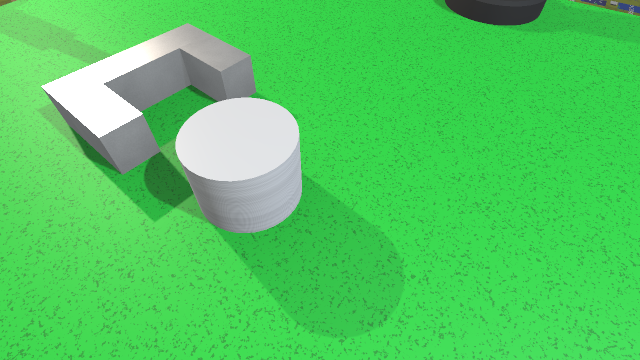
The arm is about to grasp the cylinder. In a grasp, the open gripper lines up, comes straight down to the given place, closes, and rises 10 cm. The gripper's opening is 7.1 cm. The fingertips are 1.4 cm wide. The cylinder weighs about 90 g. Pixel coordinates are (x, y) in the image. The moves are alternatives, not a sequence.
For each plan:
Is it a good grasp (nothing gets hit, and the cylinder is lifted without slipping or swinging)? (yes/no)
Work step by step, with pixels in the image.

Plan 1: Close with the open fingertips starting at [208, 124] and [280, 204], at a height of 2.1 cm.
Way in: clear.
The fingers overlap it by 2.0 cm from their tips.
Width at the pads: 5.5 cm
Once gripped, the pads press on it head-on.
Weight: about 90 g
Center of mass: [245, 164], 0.1 cm horizontally from the middle of where it's gripped
The pads can hold that.
Answer: yes

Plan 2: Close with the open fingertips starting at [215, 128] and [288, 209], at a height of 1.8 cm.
Way in: clear.
The fingers overlap it by 2.2 cm from their tips.
Width at the pads: 5.5 cm
Once gripped, the pads press on it head-on.
Weight: about 90 g
Center of mass: [245, 164], 0.2 cm horizontally from the middle of where it's gripped
The pads can hold that.
Answer: yes

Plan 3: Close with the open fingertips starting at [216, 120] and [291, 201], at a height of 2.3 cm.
Way in: clear.
The fingers overlap it by 1.7 cm from their tips.
Width at the pads: 5.5 cm
Once gripped, the pads press on it head-on.
Weight: about 90 g
Center of mass: [245, 164], 0.3 cm horizontally from the middle of where it's gripped
The pads can hold that.
Answer: yes

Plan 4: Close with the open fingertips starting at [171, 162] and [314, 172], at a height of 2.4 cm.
Way in: clear.
The fingers overlap it by 1.6 cm from their tips.
Width at the pads: 5.5 cm
Once gripped, the pads press on it head-on.
Weight: about 90 g
Center of mass: [245, 164], 0.6 cm horizontally from the middle of where it's gripped
The pads can hold that.
Answer: yes
